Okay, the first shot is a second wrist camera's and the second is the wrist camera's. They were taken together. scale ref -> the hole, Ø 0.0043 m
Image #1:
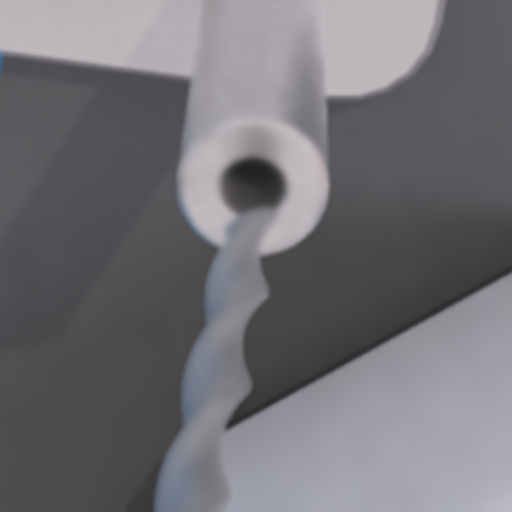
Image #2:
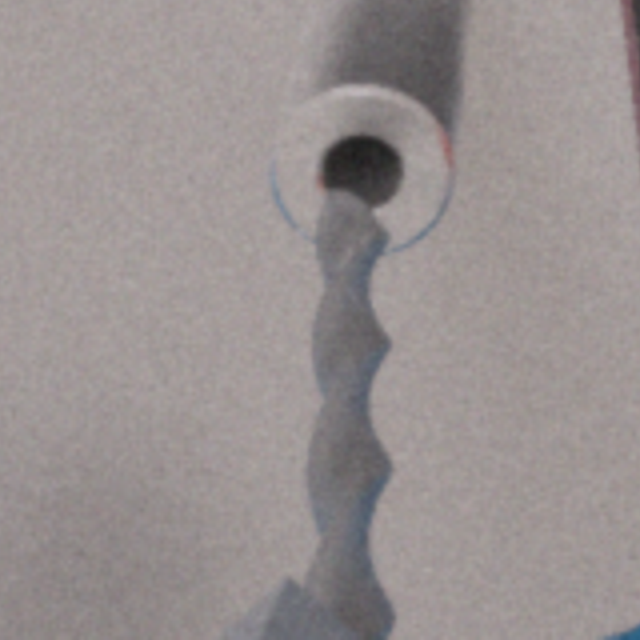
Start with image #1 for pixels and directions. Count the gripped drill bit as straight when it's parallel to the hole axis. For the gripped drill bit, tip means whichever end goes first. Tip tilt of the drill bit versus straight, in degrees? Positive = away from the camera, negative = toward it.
-3.4°
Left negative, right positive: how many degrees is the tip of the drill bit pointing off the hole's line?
4.7°
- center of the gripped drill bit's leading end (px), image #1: (251, 222)
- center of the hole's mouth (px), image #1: (252, 189)
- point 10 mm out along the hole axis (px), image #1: (248, 266)
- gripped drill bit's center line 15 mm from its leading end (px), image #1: (221, 366)
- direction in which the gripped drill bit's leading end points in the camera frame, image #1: [0.09, -0.29, 0.95]
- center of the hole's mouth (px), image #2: (361, 175)
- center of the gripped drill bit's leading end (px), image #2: (353, 214)
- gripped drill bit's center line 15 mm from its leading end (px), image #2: (351, 391)
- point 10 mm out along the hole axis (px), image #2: (344, 268)
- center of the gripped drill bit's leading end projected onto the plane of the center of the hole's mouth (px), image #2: (361, 174)
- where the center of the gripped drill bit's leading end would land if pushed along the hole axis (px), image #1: (253, 189)
